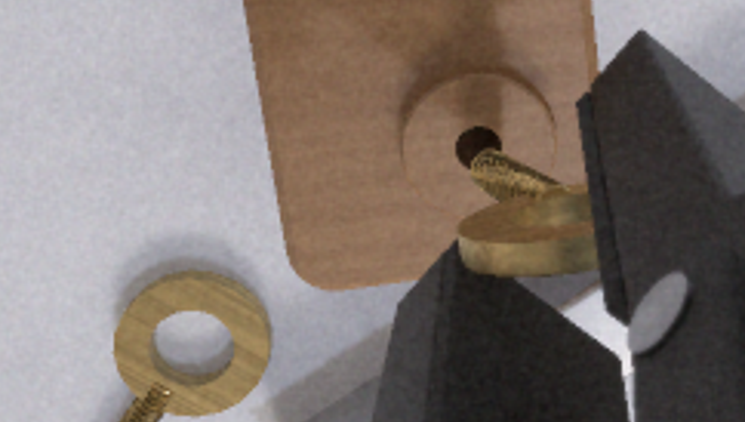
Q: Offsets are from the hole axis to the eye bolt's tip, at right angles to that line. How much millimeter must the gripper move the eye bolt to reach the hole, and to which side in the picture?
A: 1.5 mm to the left

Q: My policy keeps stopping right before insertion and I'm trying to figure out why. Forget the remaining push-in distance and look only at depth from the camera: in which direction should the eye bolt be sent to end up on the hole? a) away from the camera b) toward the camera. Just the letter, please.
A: b

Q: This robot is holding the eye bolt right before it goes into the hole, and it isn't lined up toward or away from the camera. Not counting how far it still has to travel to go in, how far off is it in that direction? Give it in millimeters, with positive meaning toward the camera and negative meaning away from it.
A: -0.9 mm

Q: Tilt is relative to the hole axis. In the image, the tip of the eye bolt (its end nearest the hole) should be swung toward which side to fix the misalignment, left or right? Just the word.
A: right

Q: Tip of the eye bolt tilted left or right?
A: Left

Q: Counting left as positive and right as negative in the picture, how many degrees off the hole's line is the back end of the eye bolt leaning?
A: -13°

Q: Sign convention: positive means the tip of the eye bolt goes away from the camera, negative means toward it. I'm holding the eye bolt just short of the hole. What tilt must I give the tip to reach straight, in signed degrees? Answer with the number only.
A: -16

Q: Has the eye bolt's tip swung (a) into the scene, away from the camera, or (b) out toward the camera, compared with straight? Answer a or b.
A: a
